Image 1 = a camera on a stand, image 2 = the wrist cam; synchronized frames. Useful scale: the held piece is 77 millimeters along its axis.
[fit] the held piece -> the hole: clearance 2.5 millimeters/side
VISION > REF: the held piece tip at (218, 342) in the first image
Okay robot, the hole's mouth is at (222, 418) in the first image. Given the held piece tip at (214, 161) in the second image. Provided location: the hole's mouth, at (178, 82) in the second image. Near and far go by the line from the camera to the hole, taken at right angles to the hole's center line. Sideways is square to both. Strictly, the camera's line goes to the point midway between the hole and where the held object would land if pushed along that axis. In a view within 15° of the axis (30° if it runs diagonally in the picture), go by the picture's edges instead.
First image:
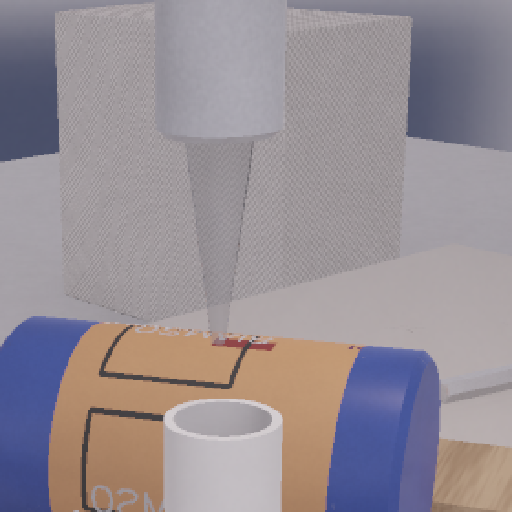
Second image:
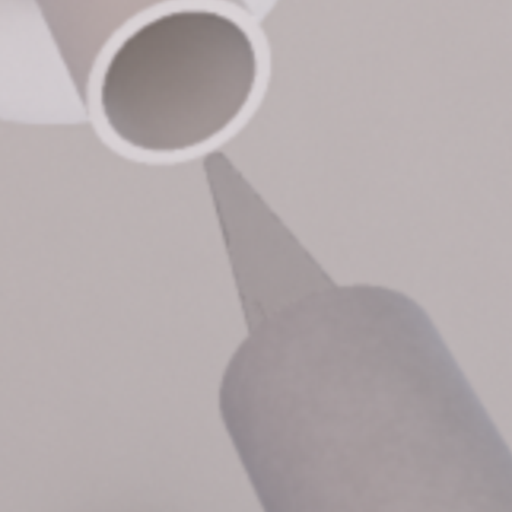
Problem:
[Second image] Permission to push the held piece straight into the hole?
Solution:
Yes. It's lined up and straight, so guide it straight in.

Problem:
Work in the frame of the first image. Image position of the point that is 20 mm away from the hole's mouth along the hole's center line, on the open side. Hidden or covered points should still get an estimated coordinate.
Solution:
(223, 290)

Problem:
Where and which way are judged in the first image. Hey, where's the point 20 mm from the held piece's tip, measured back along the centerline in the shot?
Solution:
(219, 208)

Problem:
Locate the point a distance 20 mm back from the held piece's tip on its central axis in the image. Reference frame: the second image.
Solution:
(283, 291)

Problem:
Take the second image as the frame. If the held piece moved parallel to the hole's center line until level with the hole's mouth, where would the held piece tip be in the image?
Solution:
(177, 91)

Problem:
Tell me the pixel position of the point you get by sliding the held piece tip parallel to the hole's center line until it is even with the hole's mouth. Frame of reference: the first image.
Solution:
(217, 419)

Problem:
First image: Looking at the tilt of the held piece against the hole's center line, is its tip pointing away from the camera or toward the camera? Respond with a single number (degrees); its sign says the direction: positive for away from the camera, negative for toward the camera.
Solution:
-0.2

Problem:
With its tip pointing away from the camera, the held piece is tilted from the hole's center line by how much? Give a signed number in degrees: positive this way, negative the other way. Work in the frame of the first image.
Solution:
-0.2

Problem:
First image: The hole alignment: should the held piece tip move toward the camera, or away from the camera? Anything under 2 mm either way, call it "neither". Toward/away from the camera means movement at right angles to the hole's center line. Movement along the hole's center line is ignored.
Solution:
neither

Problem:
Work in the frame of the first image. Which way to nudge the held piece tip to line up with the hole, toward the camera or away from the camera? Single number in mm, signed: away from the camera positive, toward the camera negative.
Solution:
0.5
